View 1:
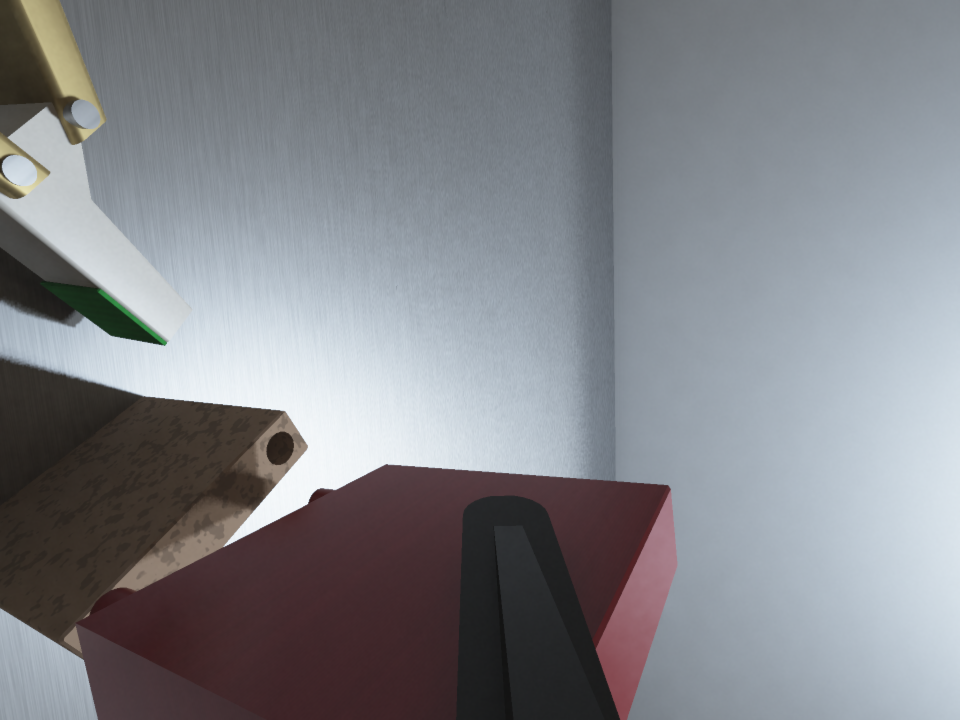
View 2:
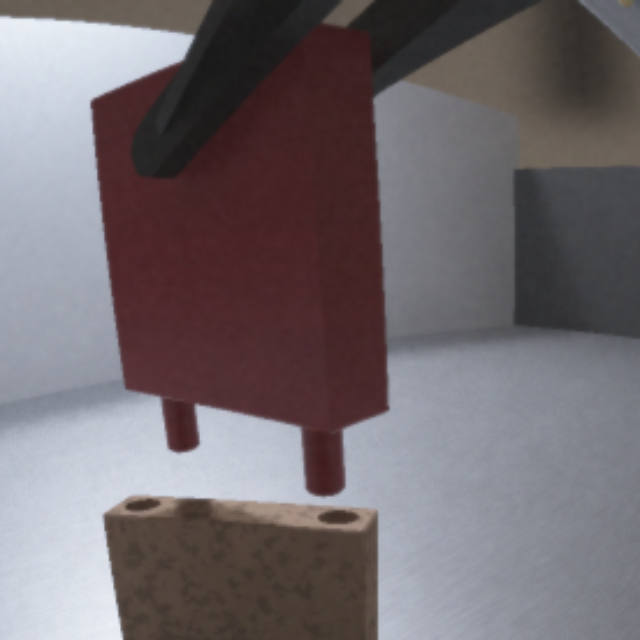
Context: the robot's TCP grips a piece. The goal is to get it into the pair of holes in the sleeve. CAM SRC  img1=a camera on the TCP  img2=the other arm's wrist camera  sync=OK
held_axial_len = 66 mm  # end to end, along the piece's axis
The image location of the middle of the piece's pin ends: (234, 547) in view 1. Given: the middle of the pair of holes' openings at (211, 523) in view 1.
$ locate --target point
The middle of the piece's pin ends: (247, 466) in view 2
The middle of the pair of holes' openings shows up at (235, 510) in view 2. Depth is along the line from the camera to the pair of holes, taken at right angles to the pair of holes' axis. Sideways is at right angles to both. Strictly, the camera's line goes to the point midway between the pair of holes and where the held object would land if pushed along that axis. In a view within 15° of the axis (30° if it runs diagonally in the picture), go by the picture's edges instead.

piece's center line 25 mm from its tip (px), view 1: (339, 572)
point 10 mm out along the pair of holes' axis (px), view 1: (249, 533)
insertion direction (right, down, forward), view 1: [-0.88, -0.02, 0.48]
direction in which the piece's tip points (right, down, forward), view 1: [-0.85, 0.05, 0.52]
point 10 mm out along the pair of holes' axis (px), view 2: (230, 453)
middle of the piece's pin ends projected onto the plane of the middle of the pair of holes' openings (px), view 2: (250, 508)
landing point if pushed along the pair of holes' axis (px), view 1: (207, 538)
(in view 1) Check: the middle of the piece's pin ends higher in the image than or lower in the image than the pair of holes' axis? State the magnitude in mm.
2.6 mm lower
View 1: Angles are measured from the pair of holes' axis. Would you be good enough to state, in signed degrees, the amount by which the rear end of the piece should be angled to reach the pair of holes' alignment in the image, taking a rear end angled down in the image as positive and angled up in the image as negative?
+2°
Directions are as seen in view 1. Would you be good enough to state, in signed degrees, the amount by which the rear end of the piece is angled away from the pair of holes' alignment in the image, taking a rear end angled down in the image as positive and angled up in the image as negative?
-2°
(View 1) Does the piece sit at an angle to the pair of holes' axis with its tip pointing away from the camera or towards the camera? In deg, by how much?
4° away
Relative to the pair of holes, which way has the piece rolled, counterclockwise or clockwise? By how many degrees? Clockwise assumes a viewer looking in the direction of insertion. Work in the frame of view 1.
28° clockwise
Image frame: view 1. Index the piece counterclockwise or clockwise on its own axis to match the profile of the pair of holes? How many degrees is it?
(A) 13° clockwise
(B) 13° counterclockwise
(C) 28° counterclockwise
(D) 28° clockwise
C
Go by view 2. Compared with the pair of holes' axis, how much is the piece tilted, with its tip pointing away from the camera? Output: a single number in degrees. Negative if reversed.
4
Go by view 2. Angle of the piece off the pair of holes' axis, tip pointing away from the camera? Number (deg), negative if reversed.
4
